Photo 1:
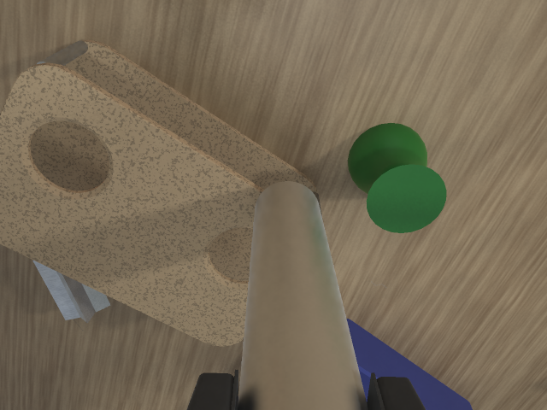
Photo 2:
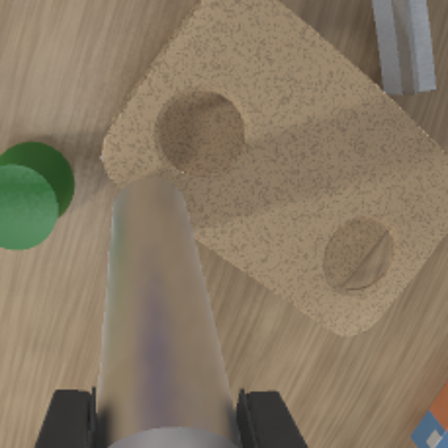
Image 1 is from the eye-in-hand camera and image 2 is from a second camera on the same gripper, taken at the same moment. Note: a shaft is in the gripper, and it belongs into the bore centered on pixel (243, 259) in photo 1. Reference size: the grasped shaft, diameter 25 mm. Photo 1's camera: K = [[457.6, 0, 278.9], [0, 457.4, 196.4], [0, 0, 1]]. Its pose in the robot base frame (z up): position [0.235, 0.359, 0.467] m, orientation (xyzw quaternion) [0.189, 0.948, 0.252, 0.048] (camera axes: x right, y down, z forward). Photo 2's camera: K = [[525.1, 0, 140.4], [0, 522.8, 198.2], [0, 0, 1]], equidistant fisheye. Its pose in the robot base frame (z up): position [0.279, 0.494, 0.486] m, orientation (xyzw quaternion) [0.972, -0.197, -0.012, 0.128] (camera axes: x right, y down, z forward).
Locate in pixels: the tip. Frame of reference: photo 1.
(287, 211)
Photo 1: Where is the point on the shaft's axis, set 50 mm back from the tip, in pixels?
(292, 283)
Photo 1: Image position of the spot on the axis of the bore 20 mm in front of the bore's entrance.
(240, 291)
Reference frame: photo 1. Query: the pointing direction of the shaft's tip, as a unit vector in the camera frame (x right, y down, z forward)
[-0.02, -0.38, 0.93]
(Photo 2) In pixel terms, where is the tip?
(149, 212)
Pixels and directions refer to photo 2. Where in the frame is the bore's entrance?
(203, 134)
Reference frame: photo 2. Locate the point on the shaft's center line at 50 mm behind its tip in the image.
(156, 292)
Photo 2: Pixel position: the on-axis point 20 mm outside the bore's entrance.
(213, 144)
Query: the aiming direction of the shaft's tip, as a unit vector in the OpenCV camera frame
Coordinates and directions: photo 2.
[-0.02, -0.38, 0.93]
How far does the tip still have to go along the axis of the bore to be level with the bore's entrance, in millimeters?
3.6 mm
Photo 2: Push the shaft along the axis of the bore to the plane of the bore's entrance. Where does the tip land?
(149, 209)
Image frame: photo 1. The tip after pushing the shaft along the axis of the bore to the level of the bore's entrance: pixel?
(286, 206)
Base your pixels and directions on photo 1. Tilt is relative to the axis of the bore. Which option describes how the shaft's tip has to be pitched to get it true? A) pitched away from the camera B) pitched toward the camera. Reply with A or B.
B
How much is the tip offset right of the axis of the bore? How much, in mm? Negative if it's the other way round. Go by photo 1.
16.7
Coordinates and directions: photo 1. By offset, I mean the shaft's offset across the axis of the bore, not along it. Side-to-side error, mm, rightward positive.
16.7 mm
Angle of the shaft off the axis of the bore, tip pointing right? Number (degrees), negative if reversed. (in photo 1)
0
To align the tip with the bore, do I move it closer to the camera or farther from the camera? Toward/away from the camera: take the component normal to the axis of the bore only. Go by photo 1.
farther
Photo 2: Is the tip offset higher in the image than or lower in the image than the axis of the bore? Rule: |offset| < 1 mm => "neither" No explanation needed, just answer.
lower
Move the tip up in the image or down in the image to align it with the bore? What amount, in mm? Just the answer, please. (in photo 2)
up, 25.7 mm
